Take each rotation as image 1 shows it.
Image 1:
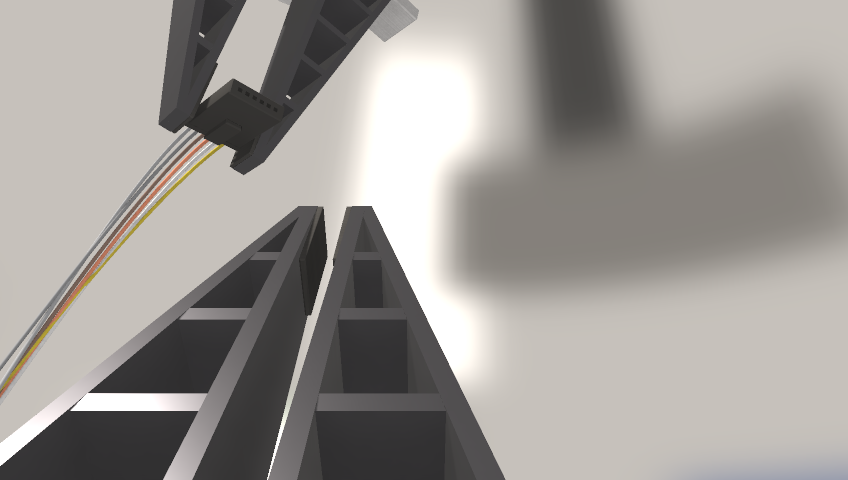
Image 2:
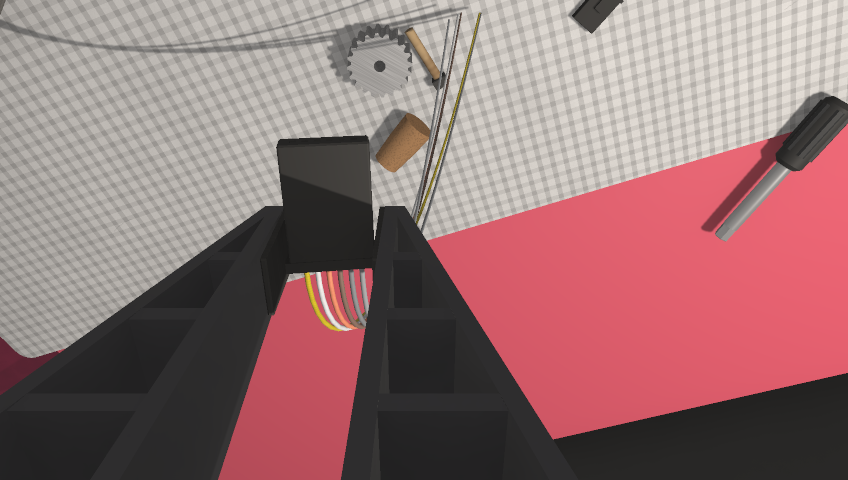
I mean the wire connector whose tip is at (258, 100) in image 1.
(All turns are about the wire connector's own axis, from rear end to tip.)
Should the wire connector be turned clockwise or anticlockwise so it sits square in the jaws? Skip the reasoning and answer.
clockwise

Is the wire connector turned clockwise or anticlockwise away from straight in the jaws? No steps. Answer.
anticlockwise
